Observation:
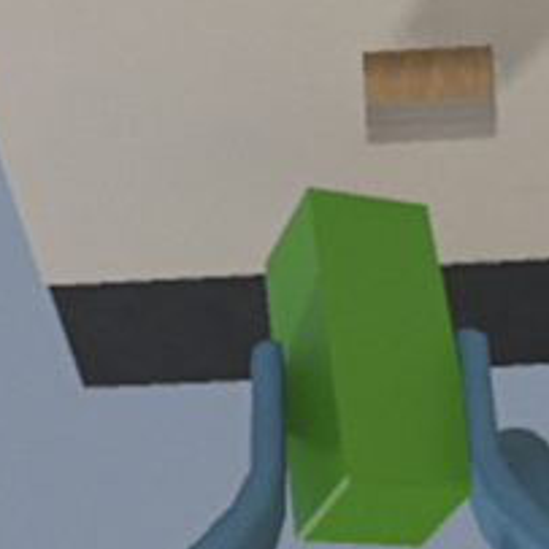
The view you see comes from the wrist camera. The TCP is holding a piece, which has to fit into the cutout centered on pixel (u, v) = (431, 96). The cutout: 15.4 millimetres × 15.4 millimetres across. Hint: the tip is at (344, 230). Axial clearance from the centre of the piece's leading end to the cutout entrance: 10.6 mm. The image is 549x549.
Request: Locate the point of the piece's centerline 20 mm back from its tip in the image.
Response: (366, 379)

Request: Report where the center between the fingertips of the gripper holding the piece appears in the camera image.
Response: (370, 355)

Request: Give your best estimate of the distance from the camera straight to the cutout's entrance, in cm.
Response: 16.5 cm

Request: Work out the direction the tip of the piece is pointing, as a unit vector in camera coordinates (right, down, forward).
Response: [-0.12, -0.80, 0.58]

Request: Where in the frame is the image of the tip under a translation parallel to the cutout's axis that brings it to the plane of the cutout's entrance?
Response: (341, 162)

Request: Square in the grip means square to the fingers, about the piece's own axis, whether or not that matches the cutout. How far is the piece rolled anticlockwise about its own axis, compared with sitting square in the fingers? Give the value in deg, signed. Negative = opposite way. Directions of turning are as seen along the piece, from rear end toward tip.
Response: -24.3

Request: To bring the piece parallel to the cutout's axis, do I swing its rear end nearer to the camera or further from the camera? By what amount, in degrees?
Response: 2.9° nearer

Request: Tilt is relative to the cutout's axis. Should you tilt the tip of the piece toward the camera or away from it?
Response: away

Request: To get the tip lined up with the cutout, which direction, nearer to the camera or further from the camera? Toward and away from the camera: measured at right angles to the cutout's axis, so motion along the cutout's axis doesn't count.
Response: Nearer

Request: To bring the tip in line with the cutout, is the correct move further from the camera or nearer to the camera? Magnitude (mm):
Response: 10 mm nearer

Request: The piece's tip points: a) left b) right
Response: a

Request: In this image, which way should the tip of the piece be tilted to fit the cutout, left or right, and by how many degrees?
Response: Right, 4.8 degrees

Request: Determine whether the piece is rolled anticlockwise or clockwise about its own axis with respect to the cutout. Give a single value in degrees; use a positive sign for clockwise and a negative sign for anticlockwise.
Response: +24.2

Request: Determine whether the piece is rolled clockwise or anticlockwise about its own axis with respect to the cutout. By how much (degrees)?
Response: 24.2° clockwise

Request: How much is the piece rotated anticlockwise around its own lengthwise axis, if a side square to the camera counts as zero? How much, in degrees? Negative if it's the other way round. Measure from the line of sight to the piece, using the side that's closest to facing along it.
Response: -26.7
